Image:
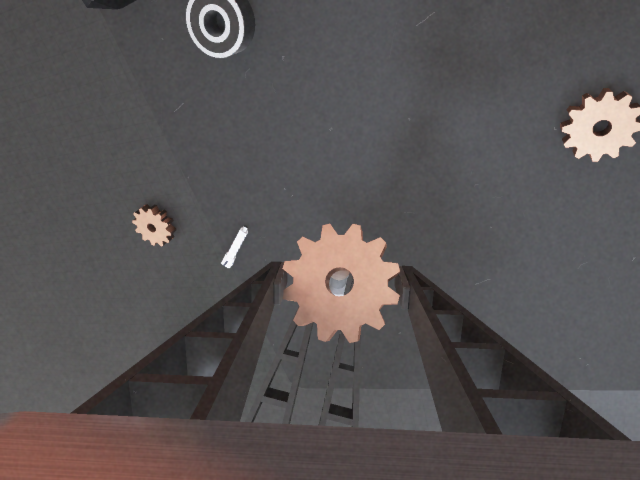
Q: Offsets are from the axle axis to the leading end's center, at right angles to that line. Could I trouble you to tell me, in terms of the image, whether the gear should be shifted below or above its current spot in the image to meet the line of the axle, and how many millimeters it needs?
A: Above, 6.1 mm
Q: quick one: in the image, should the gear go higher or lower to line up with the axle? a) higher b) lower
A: a
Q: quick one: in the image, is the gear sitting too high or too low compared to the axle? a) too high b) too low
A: b
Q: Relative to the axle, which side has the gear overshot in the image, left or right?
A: Right
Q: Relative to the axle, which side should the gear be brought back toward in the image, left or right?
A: Left
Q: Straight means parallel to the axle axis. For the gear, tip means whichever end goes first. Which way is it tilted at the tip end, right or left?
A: right
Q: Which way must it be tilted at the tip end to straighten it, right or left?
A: left
